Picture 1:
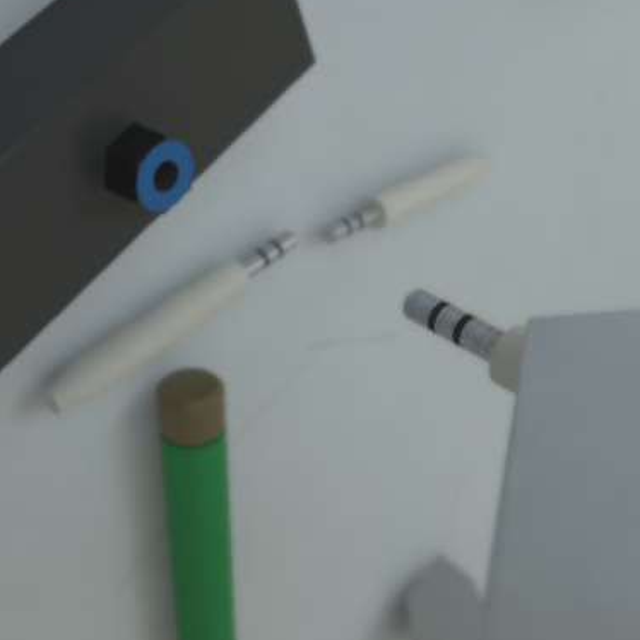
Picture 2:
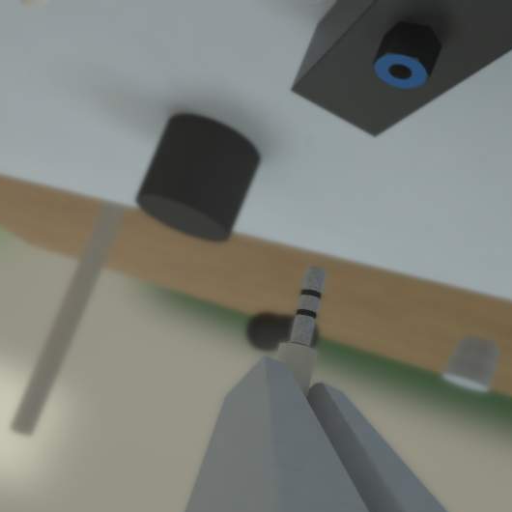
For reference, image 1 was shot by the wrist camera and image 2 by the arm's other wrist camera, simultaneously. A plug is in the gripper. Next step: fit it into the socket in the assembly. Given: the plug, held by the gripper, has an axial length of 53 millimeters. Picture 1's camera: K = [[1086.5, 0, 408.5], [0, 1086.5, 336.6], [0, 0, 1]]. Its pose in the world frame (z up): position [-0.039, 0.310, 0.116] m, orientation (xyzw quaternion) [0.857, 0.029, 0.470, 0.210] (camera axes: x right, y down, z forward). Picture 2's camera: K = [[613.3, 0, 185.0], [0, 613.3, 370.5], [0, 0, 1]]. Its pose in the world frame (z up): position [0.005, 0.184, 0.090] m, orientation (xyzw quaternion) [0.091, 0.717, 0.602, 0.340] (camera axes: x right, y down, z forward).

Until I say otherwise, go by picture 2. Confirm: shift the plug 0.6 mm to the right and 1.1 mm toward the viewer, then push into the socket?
Not yet. That move goes the wrong way. Swing the plug's rear end 8.4° to the left and 3.6° away from the viewer, pivoting on its leading end. Shift the plug 0.6 mm to the right and 1.1 mm away from the viewer. Then guide it straight in.
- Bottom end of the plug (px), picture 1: (411, 301)
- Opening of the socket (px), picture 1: (165, 176)
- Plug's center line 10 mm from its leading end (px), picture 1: (480, 338)
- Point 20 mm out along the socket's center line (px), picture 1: (286, 232)
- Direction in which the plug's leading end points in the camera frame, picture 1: [-0.70, -0.39, 0.60]
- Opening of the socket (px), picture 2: (400, 71)
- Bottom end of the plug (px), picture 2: (316, 269)
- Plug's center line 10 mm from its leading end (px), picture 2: (303, 325)
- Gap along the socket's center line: 38.2 mm
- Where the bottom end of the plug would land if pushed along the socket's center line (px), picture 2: (398, 66)
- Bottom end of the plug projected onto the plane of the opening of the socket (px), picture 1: (164, 186)
